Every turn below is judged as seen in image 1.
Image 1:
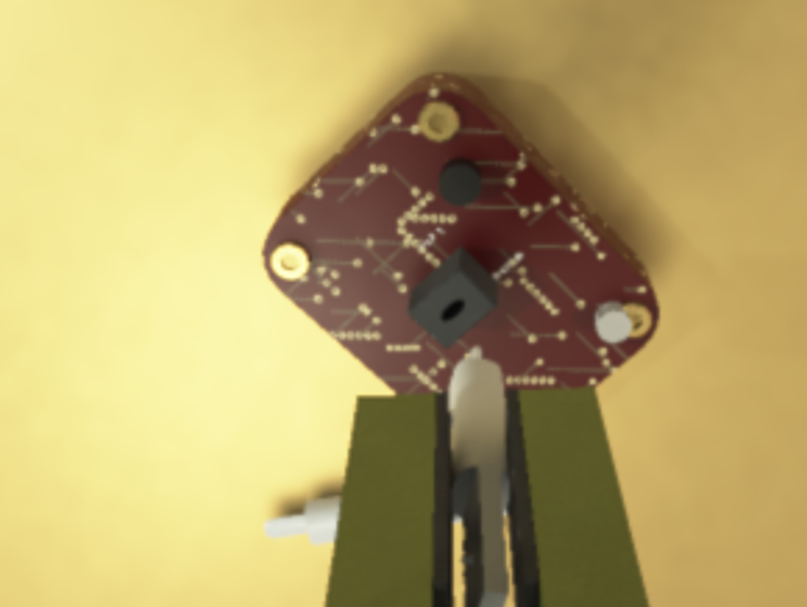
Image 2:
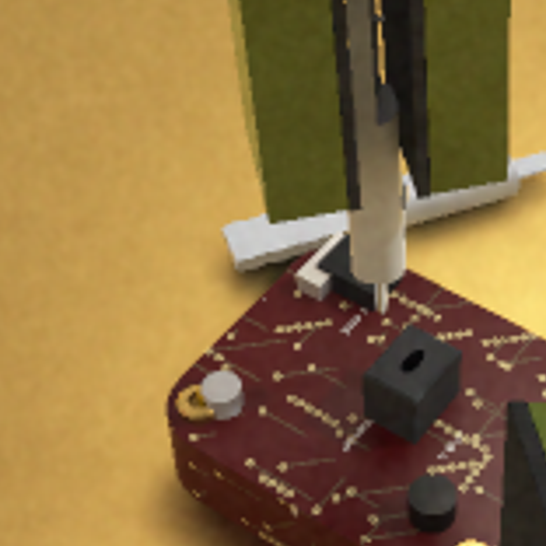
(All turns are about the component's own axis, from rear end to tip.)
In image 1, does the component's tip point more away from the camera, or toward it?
Away
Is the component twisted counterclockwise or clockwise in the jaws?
Clockwise
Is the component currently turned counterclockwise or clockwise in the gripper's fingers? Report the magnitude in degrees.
Clockwise, 15.2°
